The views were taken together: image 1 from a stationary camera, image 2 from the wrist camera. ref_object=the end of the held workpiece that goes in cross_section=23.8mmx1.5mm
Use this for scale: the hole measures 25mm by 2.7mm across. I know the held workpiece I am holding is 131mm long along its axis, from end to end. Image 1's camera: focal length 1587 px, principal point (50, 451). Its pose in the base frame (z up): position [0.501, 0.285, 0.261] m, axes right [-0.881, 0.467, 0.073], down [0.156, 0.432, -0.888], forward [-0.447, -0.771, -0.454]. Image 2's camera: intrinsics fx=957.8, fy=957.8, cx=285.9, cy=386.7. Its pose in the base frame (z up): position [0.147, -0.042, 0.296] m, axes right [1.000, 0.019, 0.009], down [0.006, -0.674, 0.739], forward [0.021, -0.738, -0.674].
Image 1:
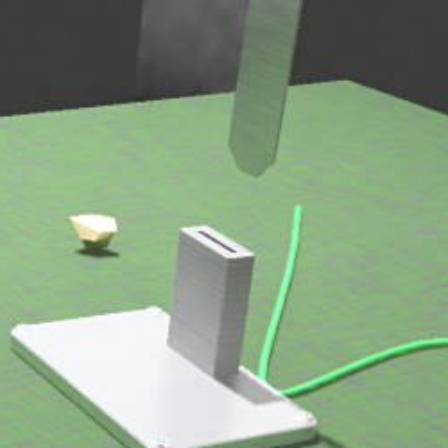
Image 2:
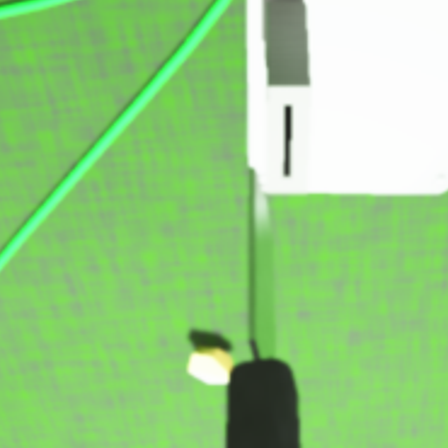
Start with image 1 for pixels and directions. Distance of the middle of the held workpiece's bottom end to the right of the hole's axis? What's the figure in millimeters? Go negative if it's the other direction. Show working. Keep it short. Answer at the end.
Tip at (247, 173), hole at (216, 241)
Gap along the axis ≈ 28.3 mm
Pushed straight in, it lands at (238, 243)
Its miss has a component of 21.7 px to the right
Scale that way ≈ 2.57 px/mm
Offset = 21.7 / 2.57 = 8.4 mm
Final answer: +8.4
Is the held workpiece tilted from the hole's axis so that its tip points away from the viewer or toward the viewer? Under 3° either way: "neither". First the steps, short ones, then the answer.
If it were straight, the held workpiece would be seen about 74° from end-on
It's seen about 70° from end-on
Its tail end leans 74 - 70 = 4° toward the viewer, so its tip points away from the viewer
Final answer: away
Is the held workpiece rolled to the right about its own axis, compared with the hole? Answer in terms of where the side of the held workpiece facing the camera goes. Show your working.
Across its tip, its midline runs from (239, 169) to (256, 177)
Matched to the hole, that would run from (241, 169) to (254, 177)
So it's rolled about 12° to the right
Final answer: yes
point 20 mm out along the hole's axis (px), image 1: (223, 192)
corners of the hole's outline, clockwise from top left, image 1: (196, 231), (202, 230), (237, 252), (231, 252)
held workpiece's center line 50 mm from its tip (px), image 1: (268, 44)
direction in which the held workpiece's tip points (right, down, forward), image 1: [-0.09, 0.86, 0.50]
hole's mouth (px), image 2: (287, 142)
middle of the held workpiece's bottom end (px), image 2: (261, 188)
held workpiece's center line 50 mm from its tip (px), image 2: (262, 308)
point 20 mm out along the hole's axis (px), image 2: (288, 183)
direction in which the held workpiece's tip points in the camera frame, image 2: [-0.02, -0.70, 0.72]
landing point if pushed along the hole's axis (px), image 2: (262, 129)
